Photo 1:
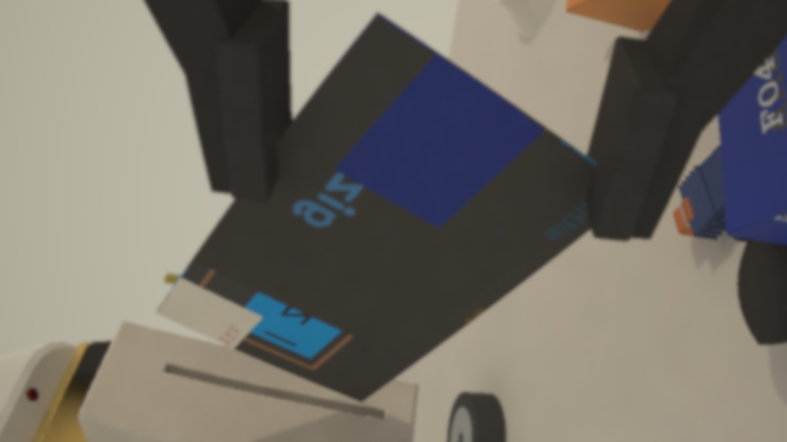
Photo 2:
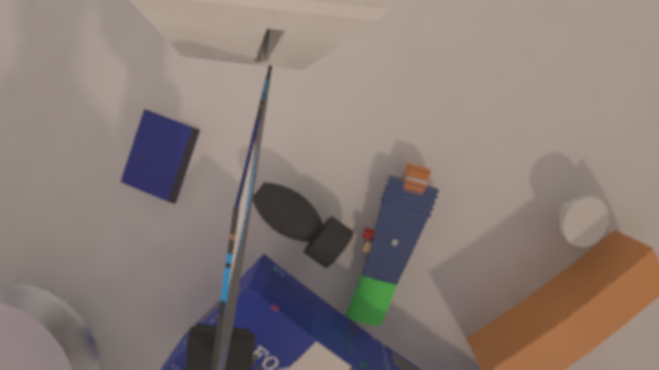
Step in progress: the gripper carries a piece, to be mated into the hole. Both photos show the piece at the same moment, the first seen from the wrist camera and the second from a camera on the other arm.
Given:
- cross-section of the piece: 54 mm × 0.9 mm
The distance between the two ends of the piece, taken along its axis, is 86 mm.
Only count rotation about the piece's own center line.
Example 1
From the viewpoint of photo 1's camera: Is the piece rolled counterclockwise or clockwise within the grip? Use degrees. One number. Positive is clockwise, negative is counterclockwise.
-5
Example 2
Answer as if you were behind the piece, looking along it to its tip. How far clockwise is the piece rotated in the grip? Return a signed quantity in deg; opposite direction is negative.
-5
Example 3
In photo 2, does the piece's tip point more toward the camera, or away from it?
toward
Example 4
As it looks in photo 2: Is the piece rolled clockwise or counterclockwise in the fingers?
clockwise
